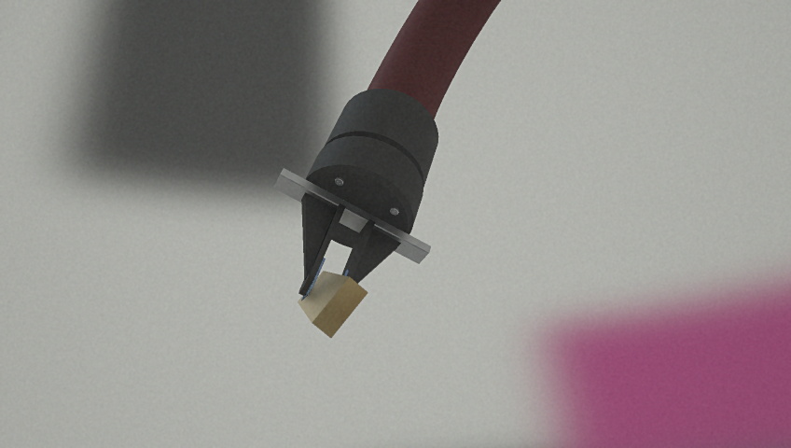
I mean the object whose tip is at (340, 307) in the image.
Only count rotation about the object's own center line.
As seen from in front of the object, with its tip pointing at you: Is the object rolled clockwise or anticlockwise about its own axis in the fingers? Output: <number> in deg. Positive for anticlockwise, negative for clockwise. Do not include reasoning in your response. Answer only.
-12.7

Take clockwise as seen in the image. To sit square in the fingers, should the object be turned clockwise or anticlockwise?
anticlockwise

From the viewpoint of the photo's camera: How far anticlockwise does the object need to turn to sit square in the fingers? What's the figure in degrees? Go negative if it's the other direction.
12.7
